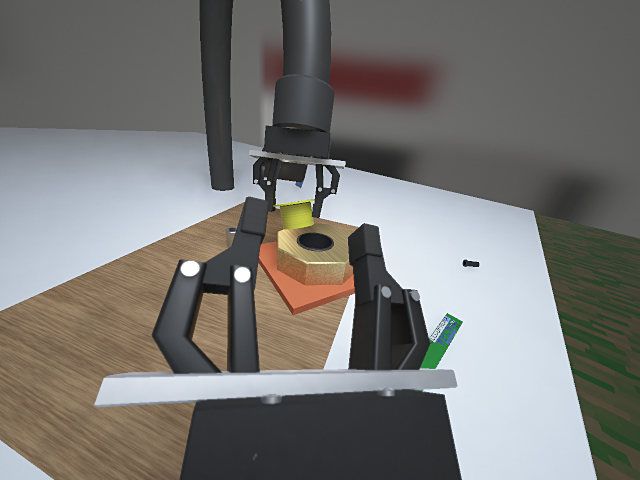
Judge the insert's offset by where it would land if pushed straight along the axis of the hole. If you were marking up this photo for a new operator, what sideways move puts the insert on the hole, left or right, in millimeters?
Right, 22 mm
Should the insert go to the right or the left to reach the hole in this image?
The right
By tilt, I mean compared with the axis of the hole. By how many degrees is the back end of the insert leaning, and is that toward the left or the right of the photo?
14°, toward the left.
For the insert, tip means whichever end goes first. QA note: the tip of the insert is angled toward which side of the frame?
Right
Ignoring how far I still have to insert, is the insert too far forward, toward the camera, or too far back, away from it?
It's too far back.
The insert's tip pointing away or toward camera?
toward
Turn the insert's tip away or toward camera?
away
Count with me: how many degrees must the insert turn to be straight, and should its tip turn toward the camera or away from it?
17 degrees, away from the camera.
